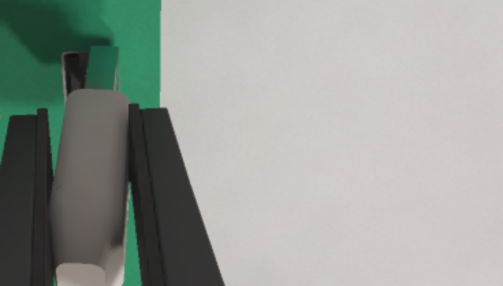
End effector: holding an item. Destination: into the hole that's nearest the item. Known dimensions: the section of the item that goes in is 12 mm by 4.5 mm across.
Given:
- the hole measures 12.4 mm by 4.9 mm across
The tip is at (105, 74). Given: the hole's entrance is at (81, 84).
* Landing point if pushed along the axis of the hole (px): (105, 71)
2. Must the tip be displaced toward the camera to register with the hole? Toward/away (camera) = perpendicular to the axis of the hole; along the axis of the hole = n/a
No
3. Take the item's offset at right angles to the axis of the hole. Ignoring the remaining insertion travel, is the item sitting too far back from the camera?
No.
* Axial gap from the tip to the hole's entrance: 0.8 mm
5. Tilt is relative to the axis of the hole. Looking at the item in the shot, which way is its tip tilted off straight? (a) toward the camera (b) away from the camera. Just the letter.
a
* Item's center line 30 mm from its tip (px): (88, 232)
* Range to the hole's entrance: 12.9 cm
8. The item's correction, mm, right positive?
-3.9 mm
